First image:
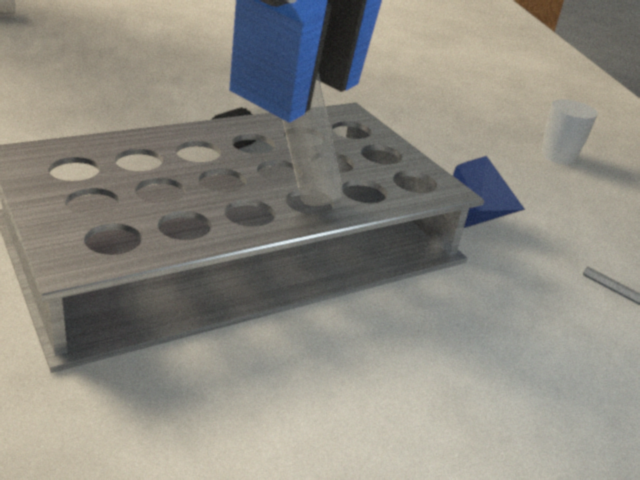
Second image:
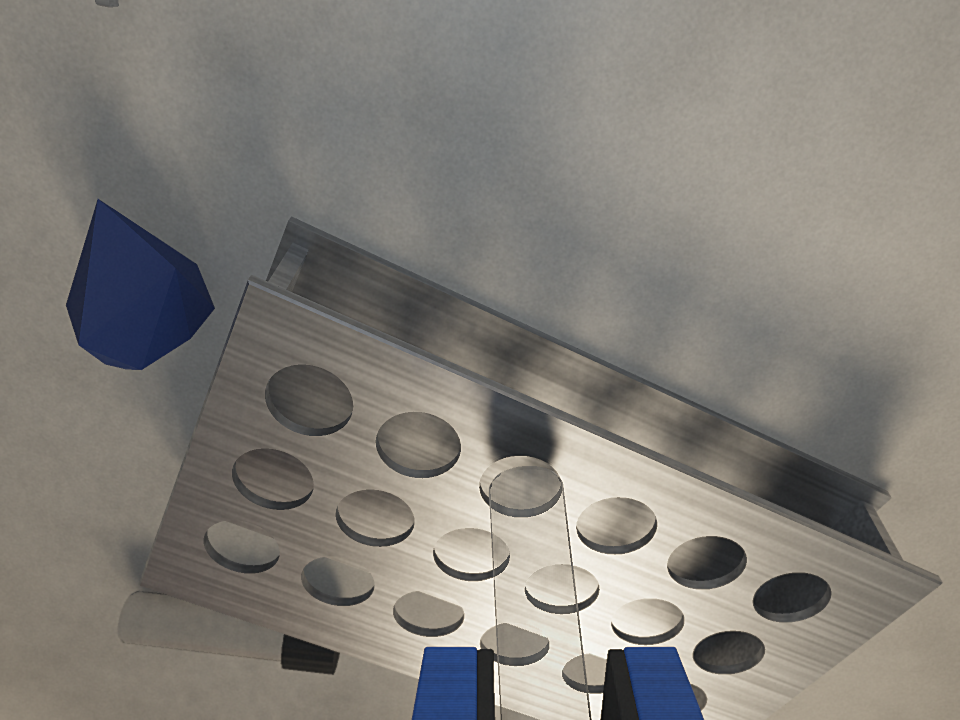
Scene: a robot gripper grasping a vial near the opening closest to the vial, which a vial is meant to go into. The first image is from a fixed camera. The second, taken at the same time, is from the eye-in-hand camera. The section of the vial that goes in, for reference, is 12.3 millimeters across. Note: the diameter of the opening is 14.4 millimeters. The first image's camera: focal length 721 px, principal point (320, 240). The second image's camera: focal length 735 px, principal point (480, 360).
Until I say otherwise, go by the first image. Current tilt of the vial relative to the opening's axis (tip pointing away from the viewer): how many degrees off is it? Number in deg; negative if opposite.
-6
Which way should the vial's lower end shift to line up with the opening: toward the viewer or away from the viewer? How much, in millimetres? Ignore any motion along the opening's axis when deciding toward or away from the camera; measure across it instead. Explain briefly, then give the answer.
The first image: tip at (322, 197), opening at (309, 201)
The second image: tip at (525, 482), opening at (520, 487)
Let g be the gap along the axis, d the offset away from the first image's camera, and s the offset to the right in the first image
s ≈ 3.6 mm
In the first image it looks 1.6 mm out along the axis: 0.86 g + 0.51 d = 1.6
In the second image it looks 0.8 mm across the axis (right is positive): -0.88 d - 0.48 s = 0.8
Solving: g = 3.6 mm, d = -2.9 mm
Answer: Away, 2.9 mm
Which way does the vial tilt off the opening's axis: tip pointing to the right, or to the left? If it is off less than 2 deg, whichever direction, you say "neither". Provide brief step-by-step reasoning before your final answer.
Tip at (322, 197)
20 mm back along its center line: (308, 132)
If it were straight, that would be at (331, 134)
The difference has a component of 23.4 px to the left
At about 3.63 px/mm, that's 23.4 / 3.63 = 6.4 mm
Its tail end leans asin(6.4 / 20) = 19° that way, so its tip points to the right
Answer: Right
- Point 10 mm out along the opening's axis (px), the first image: (313, 171)
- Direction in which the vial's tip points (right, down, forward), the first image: [0.20, 0.87, 0.45]
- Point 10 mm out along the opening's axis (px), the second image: (520, 530)
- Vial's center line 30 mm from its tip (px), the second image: (541, 673)
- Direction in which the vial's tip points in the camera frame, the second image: [-0.04, -0.79, 0.61]
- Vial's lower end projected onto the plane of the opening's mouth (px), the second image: (525, 468)
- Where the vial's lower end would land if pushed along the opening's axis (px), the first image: (321, 208)
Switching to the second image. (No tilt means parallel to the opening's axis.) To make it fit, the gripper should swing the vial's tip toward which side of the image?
Right
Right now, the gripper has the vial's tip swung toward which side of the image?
Left
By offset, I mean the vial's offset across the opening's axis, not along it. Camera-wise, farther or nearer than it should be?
Nearer
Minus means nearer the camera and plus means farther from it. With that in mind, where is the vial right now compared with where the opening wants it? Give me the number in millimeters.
-4.5 mm
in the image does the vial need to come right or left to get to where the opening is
left
